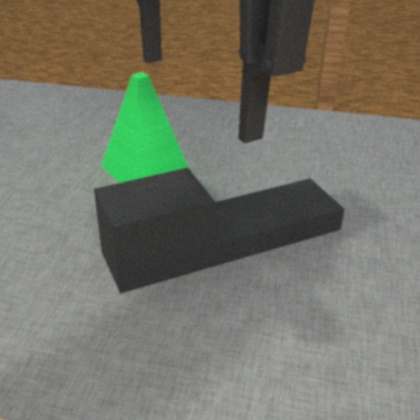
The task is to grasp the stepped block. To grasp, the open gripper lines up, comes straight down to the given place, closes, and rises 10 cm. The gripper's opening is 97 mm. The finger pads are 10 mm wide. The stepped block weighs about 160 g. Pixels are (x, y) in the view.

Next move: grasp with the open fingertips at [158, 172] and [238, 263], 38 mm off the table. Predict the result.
It's held firmly, and lifts cleanly.
